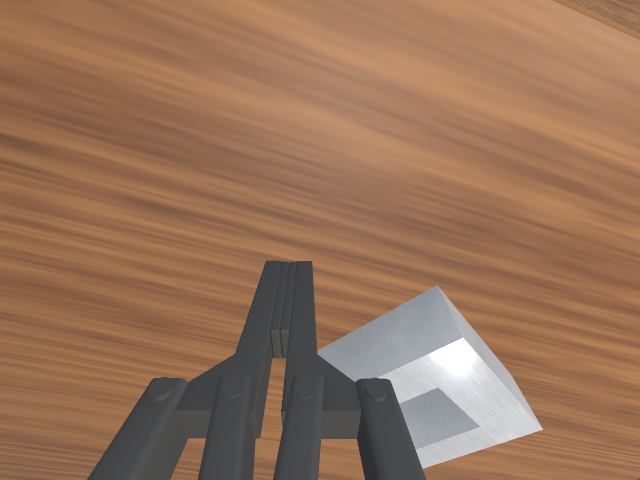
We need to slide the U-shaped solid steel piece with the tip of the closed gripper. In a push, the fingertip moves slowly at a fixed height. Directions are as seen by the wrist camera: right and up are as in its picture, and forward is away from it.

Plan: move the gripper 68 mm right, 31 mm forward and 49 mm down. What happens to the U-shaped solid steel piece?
It slides, and turns clockwise by about 15° (seen from above).

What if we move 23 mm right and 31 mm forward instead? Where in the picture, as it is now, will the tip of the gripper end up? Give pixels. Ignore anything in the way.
(345, 266)

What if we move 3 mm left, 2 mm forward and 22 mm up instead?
(282, 214)

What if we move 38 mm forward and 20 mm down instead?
(297, 305)
